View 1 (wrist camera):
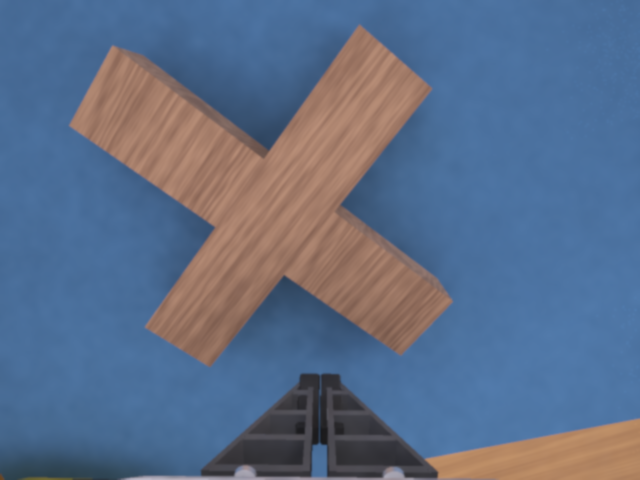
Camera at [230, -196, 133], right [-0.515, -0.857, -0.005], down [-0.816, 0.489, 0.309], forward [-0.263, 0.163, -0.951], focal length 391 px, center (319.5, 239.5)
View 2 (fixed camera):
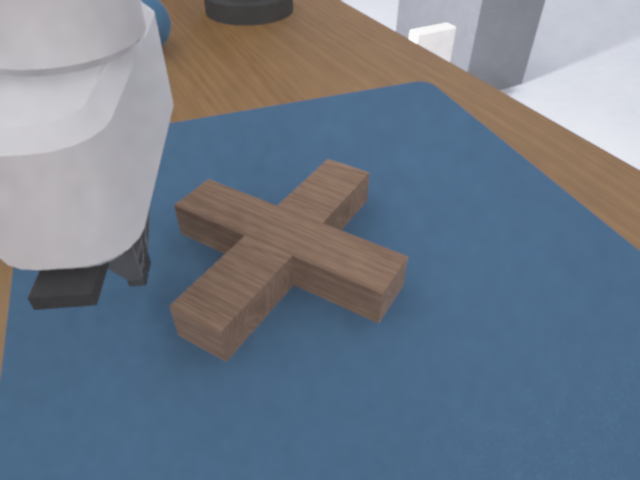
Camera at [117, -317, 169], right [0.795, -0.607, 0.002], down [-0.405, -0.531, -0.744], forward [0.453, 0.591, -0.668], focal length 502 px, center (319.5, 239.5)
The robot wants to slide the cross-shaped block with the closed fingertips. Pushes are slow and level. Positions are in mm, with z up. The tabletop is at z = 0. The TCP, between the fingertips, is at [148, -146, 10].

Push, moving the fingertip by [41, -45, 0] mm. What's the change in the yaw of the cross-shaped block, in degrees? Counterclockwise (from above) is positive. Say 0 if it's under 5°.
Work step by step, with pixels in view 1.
The push goes from [320, 381] to [373, 232].
In view 1, it goes mostly up.
The center of mass is at [277, 212].
The push's line passes right of the center of mass.
Pushing up, right of the center of mass, turns it counterclockwise.
Answer: 29
